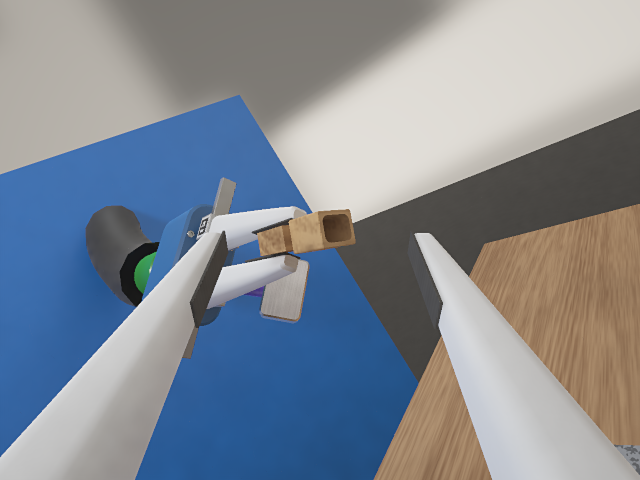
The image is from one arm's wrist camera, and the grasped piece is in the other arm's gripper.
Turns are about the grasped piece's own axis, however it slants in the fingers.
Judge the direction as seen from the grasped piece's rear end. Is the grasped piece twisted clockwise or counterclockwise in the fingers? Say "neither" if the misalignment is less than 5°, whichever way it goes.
Clockwise
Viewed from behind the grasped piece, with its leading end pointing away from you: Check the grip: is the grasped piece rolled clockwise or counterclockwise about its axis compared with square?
Clockwise
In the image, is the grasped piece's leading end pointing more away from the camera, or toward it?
Toward
